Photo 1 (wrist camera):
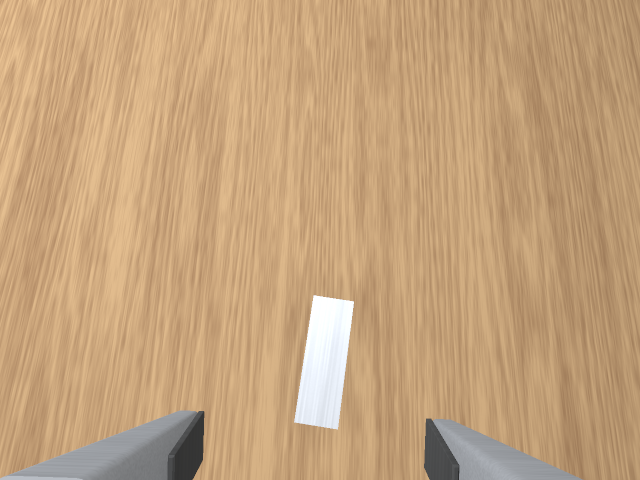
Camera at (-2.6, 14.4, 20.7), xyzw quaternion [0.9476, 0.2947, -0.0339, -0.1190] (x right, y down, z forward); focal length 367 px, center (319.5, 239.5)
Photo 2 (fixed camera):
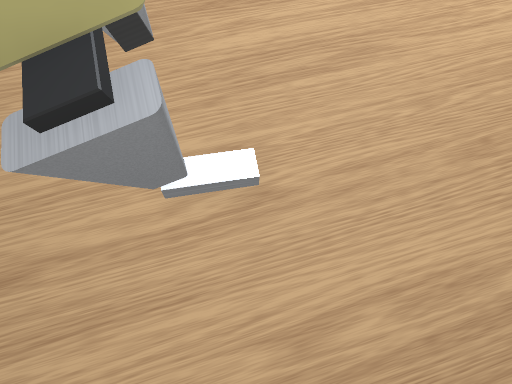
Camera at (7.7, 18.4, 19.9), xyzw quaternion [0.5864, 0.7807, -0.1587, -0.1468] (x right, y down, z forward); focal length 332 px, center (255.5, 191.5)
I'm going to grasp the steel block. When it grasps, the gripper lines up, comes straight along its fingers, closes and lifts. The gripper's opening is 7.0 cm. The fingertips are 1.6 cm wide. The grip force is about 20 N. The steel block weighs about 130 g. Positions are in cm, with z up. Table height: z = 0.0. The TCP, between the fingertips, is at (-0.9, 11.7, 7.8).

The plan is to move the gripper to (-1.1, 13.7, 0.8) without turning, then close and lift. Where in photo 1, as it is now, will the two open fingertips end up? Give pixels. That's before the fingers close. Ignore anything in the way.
(266, 360) and (402, 364)

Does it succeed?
Yes.
